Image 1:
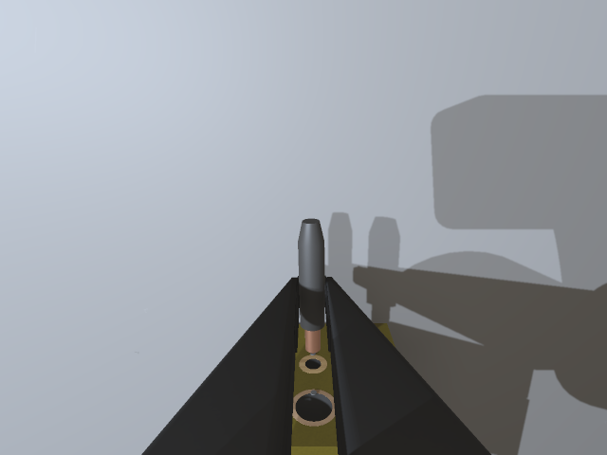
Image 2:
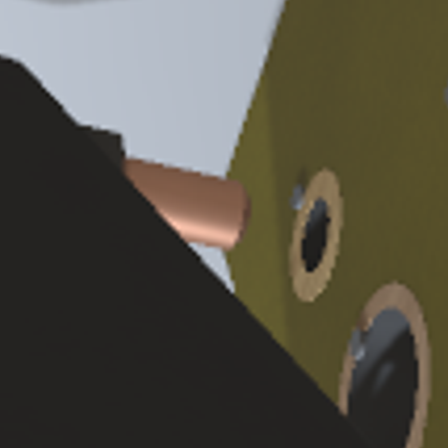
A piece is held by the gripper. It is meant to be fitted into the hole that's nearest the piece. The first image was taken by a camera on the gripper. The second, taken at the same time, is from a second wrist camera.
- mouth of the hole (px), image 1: [313, 363]
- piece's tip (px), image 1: [312, 350]
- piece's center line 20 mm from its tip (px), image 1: [312, 301]
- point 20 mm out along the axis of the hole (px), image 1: [312, 316]
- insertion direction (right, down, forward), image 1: [0.02, 0.95, 0.32]
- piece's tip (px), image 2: [242, 217]
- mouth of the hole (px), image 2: [315, 235]
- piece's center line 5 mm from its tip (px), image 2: [181, 204]
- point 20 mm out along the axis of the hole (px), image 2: [71, 180]
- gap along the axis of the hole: 6.0 mm
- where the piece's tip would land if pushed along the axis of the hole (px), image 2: [315, 234]
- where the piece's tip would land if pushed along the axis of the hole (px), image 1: [313, 363]
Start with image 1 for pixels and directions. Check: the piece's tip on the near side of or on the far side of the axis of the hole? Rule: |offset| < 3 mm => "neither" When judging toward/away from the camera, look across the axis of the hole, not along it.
neither
